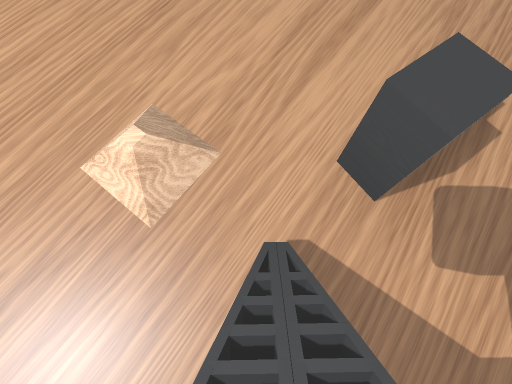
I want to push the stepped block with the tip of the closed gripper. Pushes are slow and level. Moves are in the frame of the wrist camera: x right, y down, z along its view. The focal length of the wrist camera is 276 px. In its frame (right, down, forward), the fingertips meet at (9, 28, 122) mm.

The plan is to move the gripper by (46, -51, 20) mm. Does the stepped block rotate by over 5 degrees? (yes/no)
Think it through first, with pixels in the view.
The push goes from (275, 254) to (362, 146).
In the view, it goes mostly up.
The center of mass is at (419, 125). Projected to the push's height, it's at (406, 139).
The push's line passes left of the center of mass.
Pushing up, left of the center of mass, turns it clockwise.
Answer: yes

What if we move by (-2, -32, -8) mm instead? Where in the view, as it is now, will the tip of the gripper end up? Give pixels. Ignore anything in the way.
(271, 181)
